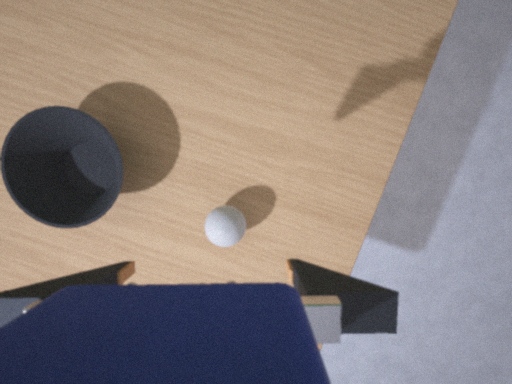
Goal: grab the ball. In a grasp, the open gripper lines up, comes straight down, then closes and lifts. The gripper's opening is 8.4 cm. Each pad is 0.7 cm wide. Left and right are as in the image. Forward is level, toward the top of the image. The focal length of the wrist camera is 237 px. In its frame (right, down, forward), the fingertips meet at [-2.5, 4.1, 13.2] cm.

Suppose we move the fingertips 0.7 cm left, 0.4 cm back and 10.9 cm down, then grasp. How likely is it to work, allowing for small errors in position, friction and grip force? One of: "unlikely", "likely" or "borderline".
borderline
